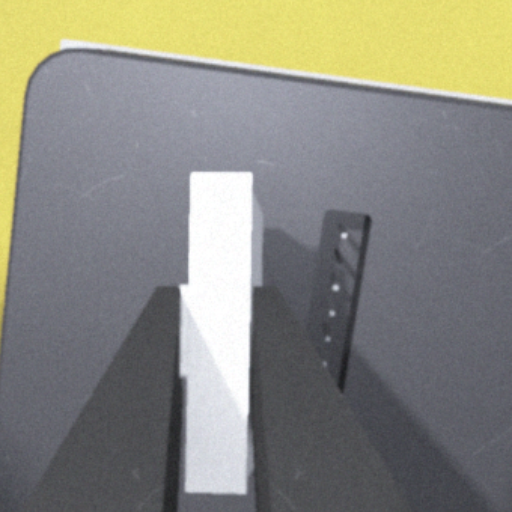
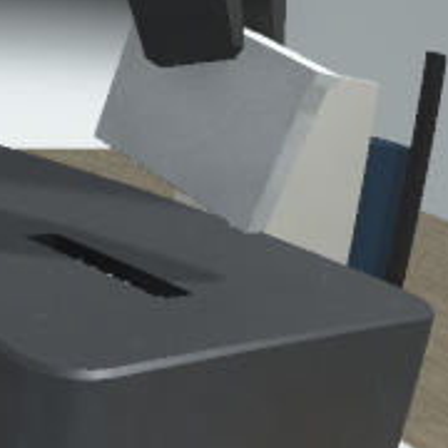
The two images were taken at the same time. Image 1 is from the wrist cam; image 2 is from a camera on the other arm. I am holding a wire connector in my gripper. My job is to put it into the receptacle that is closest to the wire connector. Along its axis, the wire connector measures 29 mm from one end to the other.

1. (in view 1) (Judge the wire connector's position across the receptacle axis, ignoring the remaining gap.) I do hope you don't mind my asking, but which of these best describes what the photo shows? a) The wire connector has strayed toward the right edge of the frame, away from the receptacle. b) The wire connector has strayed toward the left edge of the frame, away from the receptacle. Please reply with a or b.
b

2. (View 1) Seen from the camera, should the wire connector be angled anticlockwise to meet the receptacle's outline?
No

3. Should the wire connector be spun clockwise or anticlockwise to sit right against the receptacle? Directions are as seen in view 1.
clockwise

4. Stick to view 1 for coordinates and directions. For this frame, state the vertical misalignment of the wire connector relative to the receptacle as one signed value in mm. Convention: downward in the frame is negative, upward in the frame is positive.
+2.1 mm

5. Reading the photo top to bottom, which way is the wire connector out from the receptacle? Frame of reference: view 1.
Toward the top

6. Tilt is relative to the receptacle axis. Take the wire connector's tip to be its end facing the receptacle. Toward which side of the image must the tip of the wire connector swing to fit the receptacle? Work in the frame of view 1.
Left

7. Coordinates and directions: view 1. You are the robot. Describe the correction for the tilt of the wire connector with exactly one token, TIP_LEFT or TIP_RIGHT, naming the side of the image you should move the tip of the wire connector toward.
TIP_LEFT

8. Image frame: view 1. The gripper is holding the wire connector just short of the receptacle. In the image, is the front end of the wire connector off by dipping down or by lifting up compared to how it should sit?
down

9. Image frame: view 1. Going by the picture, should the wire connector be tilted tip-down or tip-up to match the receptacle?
tip-up
